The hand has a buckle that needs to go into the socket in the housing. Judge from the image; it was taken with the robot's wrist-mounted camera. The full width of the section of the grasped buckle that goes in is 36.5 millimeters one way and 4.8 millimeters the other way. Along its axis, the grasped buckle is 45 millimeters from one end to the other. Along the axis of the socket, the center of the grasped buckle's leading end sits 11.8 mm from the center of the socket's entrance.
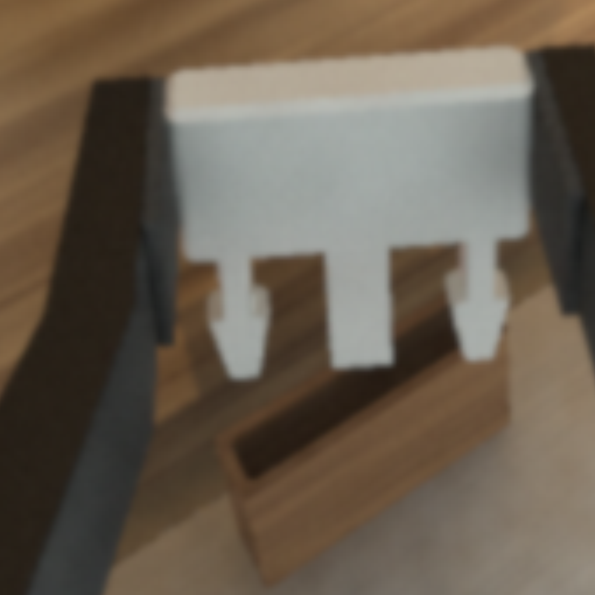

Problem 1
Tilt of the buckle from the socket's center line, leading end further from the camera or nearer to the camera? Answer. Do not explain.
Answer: Nearer

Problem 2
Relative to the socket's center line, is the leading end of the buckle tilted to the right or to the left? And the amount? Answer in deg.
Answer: Left, 4°

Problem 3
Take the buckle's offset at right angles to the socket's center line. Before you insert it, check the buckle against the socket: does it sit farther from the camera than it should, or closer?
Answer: Closer

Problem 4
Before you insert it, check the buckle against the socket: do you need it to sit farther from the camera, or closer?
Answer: Farther

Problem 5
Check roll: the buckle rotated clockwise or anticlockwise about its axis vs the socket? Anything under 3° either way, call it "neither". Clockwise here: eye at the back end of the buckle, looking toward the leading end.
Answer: Clockwise

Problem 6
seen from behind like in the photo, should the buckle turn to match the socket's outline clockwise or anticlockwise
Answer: anticlockwise
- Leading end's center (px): x=360, y=350
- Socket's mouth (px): x=364, y=382
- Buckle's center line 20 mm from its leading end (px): x=355, y=236
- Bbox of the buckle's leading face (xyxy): [229, 323, 494, 378]
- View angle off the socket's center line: 29°
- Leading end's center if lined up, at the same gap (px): x=357, y=331
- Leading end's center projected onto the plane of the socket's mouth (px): x=367, y=401
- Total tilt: 8°
